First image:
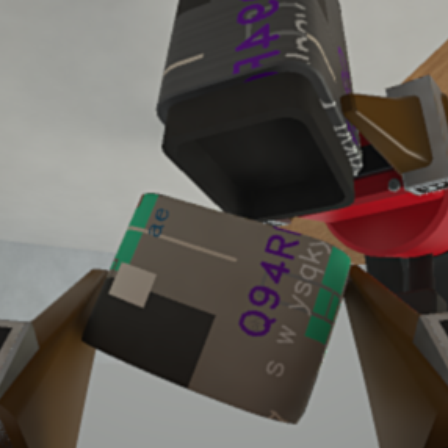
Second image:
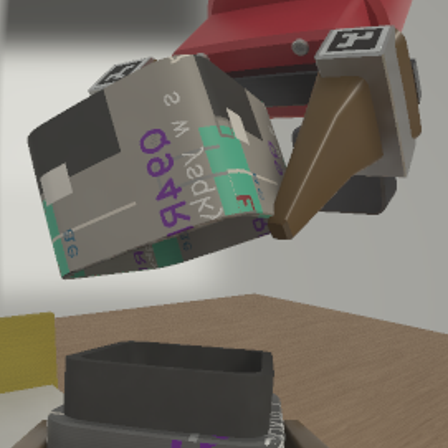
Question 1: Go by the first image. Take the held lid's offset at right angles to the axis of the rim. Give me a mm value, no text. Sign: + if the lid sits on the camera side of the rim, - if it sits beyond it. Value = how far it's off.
4.7
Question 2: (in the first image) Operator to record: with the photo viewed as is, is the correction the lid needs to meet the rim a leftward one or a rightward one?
Rightward
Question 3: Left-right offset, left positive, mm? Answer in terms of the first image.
2.0 mm
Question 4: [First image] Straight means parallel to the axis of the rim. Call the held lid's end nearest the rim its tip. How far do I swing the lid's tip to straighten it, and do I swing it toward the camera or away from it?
10.2°, away from the camera
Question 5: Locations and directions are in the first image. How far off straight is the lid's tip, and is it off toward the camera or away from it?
10.2°, toward the camera
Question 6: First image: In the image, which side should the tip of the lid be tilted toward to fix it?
Left
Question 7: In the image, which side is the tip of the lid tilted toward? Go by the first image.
Right
